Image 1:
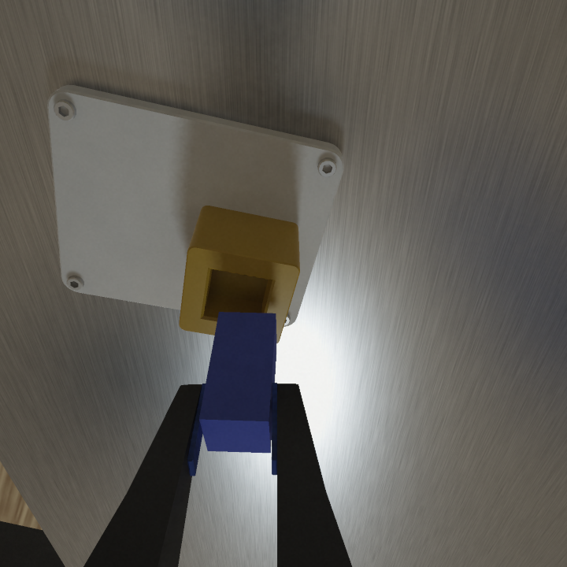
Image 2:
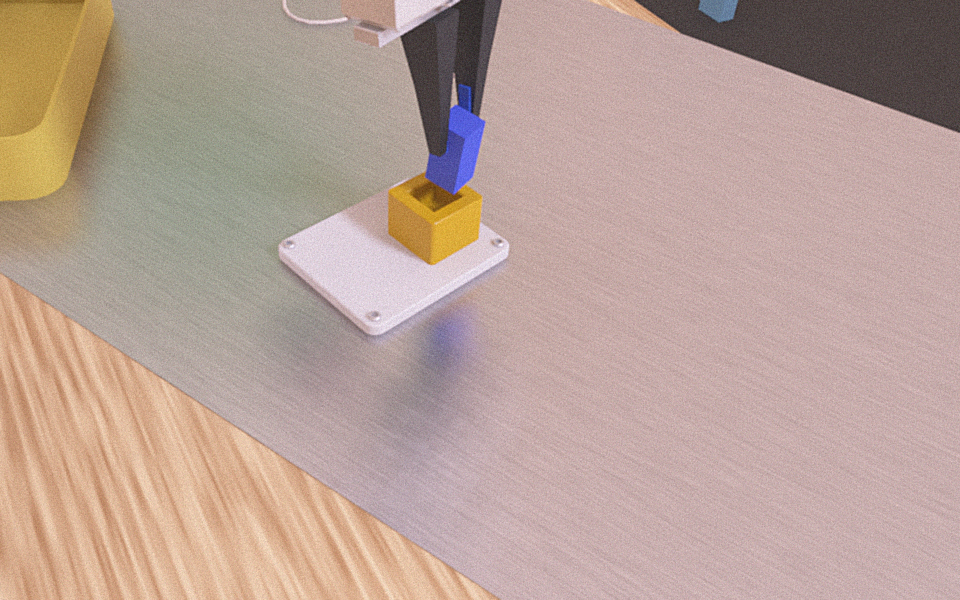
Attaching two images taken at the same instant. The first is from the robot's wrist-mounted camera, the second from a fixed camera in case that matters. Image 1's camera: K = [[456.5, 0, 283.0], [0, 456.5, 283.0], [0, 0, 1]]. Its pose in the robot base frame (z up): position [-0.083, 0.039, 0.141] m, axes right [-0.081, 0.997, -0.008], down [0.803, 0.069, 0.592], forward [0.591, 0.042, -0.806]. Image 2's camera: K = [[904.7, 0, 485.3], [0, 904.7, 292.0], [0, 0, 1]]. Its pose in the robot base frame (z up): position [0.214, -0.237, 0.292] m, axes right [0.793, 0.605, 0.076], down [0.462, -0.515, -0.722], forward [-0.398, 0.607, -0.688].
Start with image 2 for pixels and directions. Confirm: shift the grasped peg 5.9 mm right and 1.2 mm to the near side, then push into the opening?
Not yet. That move goes the wrong way. Swing the grasped peg's tail end 6 degrees left and 6 degrees to the far side, pivoting on its tip. Turn it 13 degrees clockwise, as seen from its tail end. Move the grasped peg 5.9 mm left and 1.2 mm to the near side. Then push it straight in.

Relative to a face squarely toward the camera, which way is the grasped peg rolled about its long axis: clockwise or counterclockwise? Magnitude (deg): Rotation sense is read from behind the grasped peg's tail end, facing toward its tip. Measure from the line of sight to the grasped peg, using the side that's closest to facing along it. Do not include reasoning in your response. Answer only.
clockwise, 27 degrees

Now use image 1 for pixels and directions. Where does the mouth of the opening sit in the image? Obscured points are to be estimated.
(236, 300)

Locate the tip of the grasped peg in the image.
(249, 330)

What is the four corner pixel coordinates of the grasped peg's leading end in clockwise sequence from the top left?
(218, 311), (276, 313), (276, 348), (224, 347)

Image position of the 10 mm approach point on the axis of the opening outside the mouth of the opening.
(233, 321)

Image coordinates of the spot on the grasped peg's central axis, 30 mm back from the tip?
(238, 424)

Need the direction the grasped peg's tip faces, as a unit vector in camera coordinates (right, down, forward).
[0.04, -0.70, 0.71]

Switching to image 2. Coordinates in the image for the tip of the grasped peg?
(449, 177)

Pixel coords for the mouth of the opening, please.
(435, 193)

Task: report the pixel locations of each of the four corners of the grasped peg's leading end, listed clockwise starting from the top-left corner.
(424, 177), (444, 160), (472, 177), (453, 194)

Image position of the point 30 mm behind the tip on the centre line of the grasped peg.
(459, 127)

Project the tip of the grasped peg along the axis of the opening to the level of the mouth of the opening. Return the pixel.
(448, 192)

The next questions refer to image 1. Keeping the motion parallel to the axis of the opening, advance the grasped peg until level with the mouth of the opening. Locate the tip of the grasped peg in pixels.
(251, 311)

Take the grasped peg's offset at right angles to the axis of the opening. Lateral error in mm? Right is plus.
4.8 mm
